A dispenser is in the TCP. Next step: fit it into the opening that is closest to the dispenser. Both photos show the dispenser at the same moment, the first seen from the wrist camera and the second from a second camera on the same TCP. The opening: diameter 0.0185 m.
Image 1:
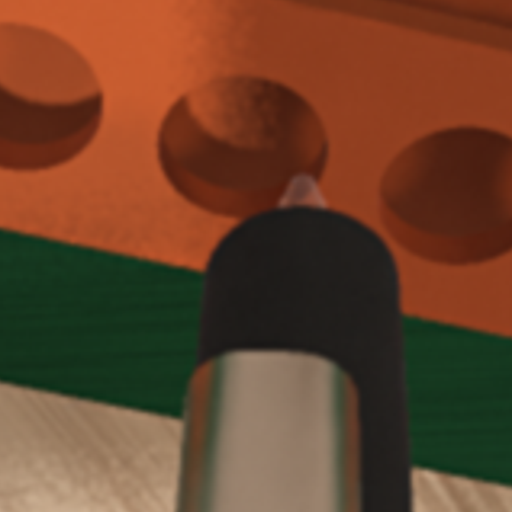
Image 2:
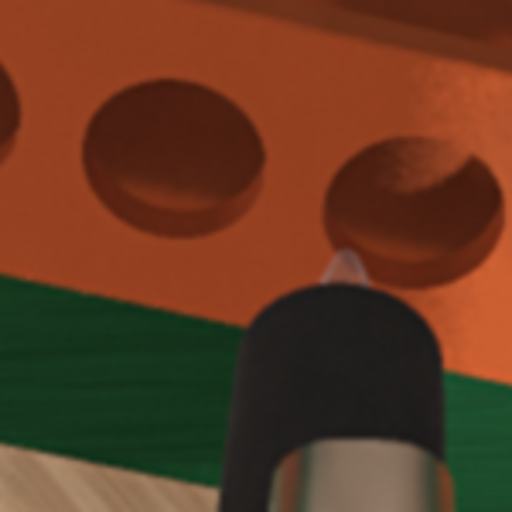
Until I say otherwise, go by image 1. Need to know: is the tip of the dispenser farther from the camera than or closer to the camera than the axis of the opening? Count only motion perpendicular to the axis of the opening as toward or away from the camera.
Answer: closer
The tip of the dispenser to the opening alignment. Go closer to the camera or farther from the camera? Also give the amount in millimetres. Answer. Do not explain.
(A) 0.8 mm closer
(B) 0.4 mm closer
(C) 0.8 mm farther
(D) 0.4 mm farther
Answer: C
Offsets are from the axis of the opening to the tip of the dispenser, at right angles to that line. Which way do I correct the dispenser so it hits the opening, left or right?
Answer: left
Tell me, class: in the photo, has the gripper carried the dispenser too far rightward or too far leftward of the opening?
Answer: It has carried it too far rightward.
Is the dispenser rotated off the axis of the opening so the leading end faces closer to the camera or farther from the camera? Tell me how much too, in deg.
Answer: 0°
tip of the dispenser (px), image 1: [303, 183]
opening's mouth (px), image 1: [242, 149]
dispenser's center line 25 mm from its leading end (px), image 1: [300, 336]
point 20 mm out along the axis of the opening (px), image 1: [234, 260]
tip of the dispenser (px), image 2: [346, 258]
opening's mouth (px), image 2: [413, 215]
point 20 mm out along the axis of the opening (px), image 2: [413, 334]
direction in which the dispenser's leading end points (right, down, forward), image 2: [0.06, -0.61, 0.79]
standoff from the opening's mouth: 7.1 mm
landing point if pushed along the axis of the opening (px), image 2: [348, 219]
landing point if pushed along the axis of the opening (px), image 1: [303, 146]
